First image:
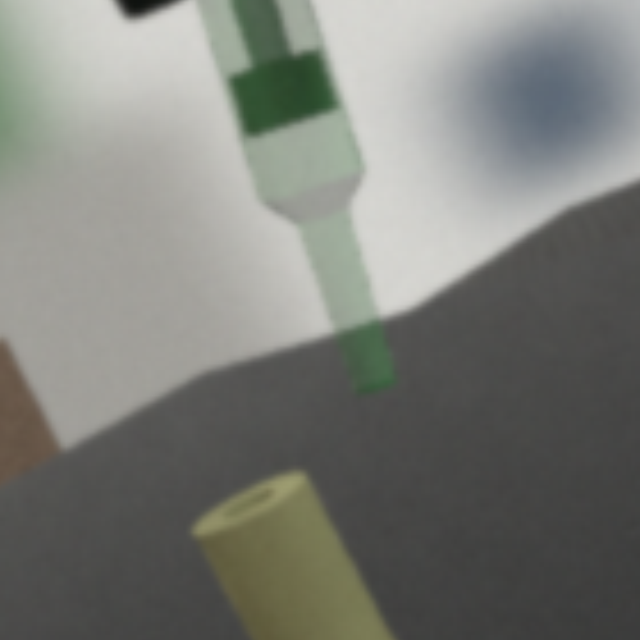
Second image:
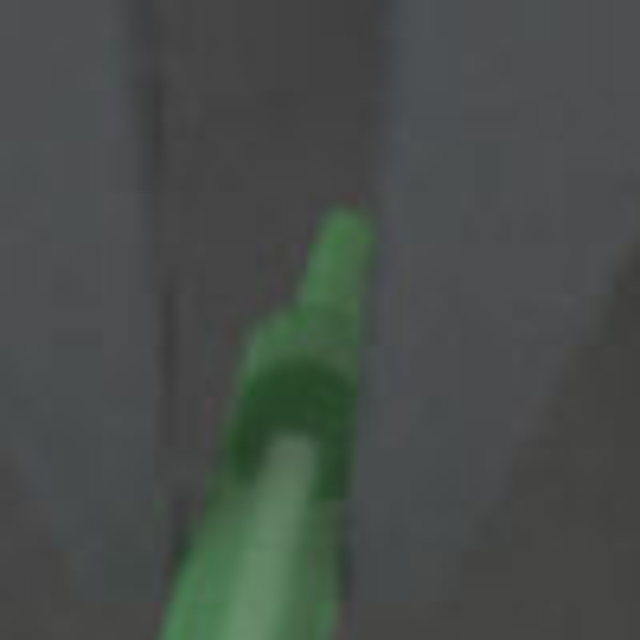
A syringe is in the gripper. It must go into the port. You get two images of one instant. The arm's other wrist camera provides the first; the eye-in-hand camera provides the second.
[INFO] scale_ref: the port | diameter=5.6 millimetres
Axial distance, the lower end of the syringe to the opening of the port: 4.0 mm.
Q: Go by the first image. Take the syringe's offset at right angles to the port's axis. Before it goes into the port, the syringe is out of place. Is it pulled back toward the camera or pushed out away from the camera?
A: Pushed out
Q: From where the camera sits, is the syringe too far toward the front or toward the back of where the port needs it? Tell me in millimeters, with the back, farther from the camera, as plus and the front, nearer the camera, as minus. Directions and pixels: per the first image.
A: +2.2 mm
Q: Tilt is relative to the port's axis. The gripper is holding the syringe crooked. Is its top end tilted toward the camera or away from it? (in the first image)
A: toward
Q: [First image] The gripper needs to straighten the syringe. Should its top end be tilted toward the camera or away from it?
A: away
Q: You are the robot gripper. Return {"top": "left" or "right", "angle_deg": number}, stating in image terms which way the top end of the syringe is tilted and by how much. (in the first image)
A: {"top": "right", "angle_deg": 9}
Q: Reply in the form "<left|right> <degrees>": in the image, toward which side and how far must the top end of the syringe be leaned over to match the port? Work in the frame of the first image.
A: left 9
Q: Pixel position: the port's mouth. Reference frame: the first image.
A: (249, 503)
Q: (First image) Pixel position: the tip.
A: (376, 386)
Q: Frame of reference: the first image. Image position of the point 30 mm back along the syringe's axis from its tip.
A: (281, 87)
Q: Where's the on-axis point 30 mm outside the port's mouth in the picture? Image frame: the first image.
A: (102, 219)
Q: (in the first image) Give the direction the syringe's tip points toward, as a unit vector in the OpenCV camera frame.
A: [0.30, 0.95, -0.07]
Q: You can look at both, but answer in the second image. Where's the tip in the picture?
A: (348, 230)
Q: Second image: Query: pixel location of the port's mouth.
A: (526, 207)
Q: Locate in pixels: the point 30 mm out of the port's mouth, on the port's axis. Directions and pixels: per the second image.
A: (564, 425)
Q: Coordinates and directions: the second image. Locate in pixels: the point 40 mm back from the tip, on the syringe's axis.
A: (275, 524)
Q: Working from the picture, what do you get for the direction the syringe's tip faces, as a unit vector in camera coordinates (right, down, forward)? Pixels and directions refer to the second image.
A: [0.16, -0.73, 0.67]
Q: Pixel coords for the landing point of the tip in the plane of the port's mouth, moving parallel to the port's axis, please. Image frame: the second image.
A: (347, 204)
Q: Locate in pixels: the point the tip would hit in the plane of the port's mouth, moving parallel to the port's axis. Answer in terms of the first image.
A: (395, 423)
